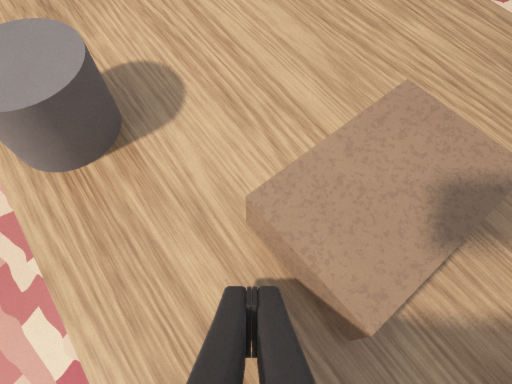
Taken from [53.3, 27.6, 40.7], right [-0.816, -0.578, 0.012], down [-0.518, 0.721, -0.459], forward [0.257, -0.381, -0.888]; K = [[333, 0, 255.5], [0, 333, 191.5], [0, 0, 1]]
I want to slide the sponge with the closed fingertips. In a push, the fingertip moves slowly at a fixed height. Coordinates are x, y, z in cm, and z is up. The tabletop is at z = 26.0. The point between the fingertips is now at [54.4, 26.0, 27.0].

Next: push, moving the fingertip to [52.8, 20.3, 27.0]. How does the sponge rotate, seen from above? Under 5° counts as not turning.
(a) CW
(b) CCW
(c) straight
c

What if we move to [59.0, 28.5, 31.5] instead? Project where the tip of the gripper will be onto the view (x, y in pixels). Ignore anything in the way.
[66, 263]
